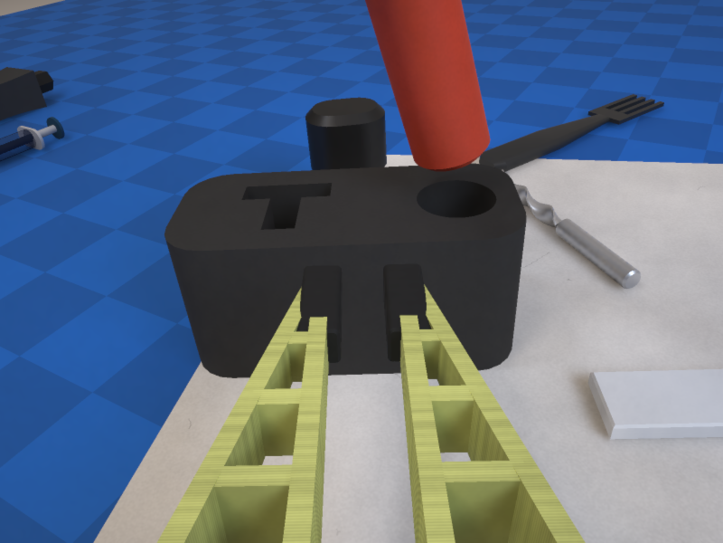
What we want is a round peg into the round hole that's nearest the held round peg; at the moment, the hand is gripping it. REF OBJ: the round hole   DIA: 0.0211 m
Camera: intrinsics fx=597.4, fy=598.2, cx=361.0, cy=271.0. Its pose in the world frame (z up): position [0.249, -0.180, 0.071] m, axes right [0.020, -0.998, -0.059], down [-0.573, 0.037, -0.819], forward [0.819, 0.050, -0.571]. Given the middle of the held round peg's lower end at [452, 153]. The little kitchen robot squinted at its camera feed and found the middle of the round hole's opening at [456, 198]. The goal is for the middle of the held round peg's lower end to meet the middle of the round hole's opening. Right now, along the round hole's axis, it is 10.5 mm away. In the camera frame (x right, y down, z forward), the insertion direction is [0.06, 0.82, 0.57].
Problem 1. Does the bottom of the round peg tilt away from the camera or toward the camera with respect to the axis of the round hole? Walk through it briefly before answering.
If it were straight, the round peg would be seen about 66° from end-on
It's seen about 61° from end-on
Its tail end leans 66 - 61 = 5° toward the camera, so its bottom points away from the camera
So: Away

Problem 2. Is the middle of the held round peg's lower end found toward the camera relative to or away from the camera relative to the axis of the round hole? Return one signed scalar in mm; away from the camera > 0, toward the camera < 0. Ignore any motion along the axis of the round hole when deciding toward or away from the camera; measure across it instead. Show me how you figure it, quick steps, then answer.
Bottom at [452, 153], round hole at [456, 198]
Gap along the axis ≈ 10.5 mm
Pushed straight in, it lands at [451, 189]
Its miss has a component of 8.5 px away from the camera
Scale that way ≈ 1.73 px/mm
Offset = 8.5 / 1.73 = 4.9 mm
So: +4.9

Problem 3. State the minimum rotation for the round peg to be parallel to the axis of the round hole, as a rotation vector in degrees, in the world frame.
[15, 4, 0]

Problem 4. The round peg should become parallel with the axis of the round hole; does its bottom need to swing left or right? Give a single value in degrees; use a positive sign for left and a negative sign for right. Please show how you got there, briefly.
Bottom at [452, 153]
30 mm back along its center line: [424, 44]
If it were straight, that would be at [456, 35]
The difference has a component of 31.4 px left
At about 4.29 px/mm, that's 31.4 / 4.29 = 7.3 mm
Its tail end leans asin(7.3 / 30) = 14° that way, so its bottom points right
So: +14

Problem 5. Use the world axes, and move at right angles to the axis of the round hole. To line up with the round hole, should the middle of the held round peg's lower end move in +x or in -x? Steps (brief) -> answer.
Move right ≈ 1.3 mm, along [-0.12, -0.99, 0.00]
Move away from the camera ≈ -4.9 mm, along [0.99, -0.12, 0.00]
x: 1.3 × -0.12 + -4.9 × 0.99 = -5.0 mm
So: -x

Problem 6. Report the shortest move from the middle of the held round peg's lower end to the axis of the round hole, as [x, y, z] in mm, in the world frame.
[-5.0, -0.7, 0.0]

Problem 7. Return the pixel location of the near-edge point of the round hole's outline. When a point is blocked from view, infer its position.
[455, 217]

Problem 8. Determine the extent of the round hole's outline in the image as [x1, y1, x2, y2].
[416, 180, 496, 217]

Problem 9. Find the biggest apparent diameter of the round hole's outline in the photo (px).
80 px

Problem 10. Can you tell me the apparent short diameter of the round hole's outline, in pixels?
37 px

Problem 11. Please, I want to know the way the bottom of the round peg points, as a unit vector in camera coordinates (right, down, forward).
[0.31, 0.74, 0.60]

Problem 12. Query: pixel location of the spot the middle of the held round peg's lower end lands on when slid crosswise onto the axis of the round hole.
[457, 161]
